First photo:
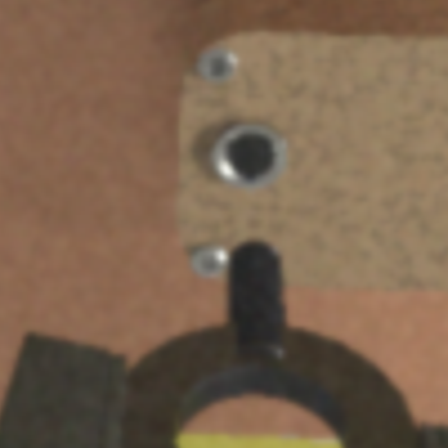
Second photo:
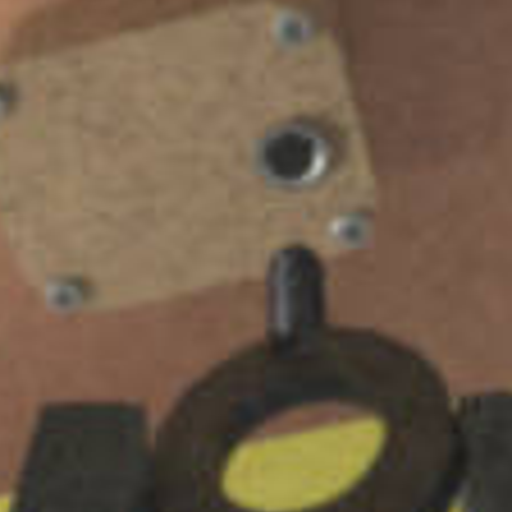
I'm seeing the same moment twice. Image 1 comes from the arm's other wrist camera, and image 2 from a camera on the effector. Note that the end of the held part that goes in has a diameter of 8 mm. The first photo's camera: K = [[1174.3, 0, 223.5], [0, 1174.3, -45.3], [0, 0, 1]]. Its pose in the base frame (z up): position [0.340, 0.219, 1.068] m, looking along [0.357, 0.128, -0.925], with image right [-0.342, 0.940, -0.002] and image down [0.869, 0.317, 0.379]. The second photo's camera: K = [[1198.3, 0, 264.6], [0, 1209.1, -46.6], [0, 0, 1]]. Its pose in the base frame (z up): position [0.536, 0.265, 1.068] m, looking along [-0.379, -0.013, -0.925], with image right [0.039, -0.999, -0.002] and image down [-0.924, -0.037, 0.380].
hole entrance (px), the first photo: (250, 157)
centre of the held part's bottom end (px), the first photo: (254, 261)
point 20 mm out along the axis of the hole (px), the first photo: (253, 231)
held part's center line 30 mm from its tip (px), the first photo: (259, 421)
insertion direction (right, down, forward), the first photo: [0.00, -0.38, 0.93]
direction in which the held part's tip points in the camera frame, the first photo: [0.00, -0.38, 0.93]
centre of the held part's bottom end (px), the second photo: (295, 266)
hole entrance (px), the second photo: (291, 158)
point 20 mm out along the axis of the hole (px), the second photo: (294, 234)
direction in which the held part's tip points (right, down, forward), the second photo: [0.00, -0.38, 0.93]
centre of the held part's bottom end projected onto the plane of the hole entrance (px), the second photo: (291, 159)
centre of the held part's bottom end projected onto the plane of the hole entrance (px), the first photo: (250, 157)
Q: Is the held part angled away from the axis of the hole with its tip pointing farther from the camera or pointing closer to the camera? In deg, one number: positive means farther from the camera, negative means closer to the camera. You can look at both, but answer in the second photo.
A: 0.0
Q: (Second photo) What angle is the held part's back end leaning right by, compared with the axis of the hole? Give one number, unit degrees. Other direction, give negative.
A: +0.1
